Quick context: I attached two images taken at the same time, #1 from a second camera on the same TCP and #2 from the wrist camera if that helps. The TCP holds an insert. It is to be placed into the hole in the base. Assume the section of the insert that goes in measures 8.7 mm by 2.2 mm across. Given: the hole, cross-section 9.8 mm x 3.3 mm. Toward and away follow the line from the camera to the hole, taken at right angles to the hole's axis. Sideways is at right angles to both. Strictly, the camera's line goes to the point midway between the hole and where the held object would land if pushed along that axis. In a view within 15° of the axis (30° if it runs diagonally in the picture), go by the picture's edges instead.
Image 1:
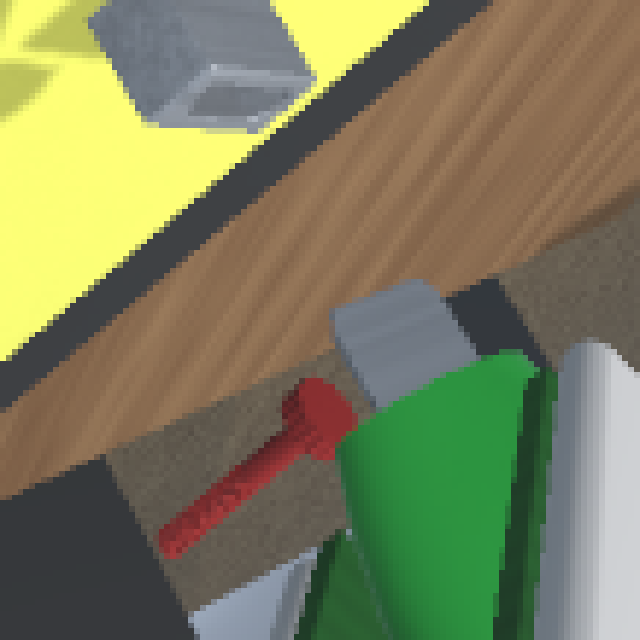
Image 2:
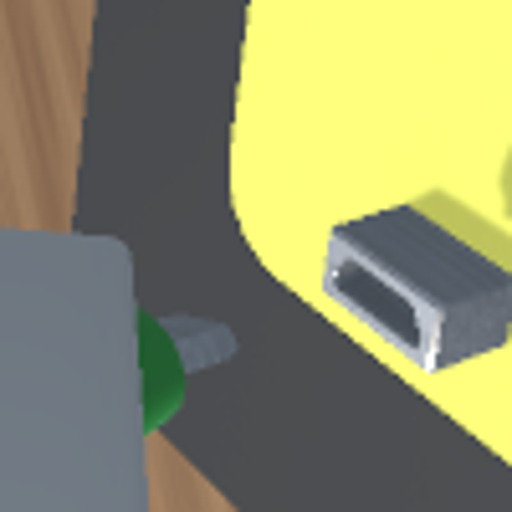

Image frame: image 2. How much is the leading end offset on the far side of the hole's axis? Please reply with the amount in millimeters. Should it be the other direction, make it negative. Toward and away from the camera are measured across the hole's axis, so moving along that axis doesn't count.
1.6

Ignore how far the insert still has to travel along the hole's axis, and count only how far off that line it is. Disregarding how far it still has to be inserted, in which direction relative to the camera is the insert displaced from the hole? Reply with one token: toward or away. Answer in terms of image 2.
away

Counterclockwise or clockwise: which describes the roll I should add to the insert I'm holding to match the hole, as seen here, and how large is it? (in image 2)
Clockwise, 25°.

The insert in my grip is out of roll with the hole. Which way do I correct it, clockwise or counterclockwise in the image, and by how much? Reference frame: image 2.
Clockwise, by 25°.
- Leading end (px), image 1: (369, 300)
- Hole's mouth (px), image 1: (237, 104)
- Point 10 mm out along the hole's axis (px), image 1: (311, 230)
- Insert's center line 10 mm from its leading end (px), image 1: (450, 434)
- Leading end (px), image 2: (207, 331)
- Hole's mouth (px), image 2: (376, 299)
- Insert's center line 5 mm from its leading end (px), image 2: (153, 349)
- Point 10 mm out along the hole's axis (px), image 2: (280, 332)
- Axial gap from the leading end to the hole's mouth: 15.3 mm
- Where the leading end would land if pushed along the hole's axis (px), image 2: (356, 281)
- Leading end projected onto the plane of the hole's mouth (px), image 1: (254, 108)
